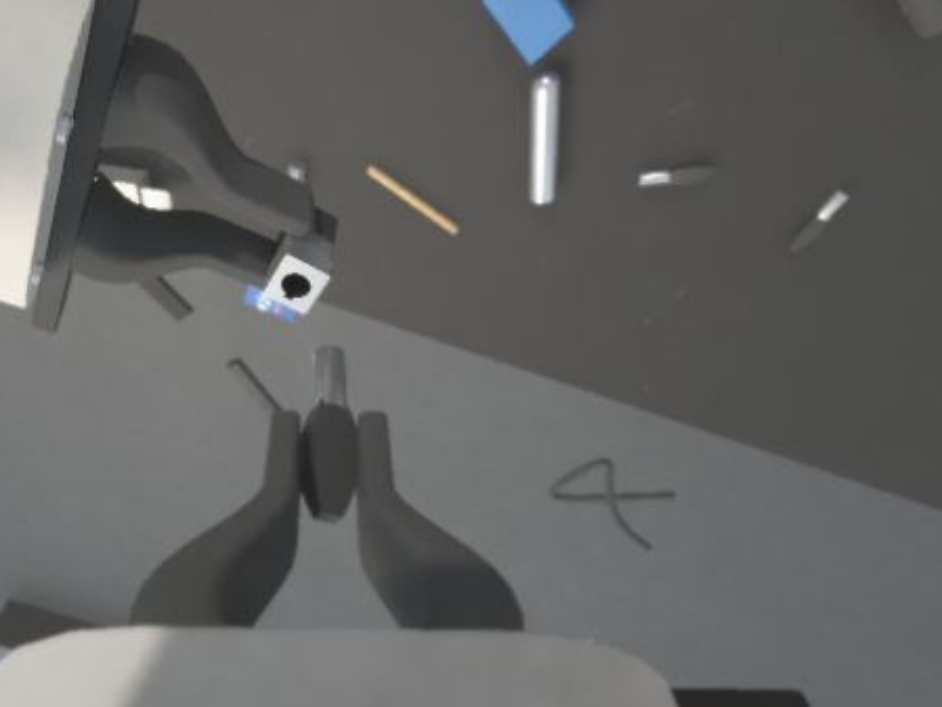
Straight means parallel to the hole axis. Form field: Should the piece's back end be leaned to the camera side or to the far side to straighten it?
The back end should be leaned 5° to the camera side.
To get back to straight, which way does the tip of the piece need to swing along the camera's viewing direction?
Away from the camera
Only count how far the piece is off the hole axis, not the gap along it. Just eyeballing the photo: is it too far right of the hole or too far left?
It's too far right.
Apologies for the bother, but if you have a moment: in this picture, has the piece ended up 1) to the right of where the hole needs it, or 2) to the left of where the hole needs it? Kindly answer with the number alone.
1
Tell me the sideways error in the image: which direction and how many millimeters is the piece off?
Right, 9.1 mm
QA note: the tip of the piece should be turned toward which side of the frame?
Right
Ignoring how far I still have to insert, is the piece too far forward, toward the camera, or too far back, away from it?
It's too far forward.
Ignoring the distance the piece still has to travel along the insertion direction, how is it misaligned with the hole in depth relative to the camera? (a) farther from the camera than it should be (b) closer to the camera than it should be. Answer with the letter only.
b
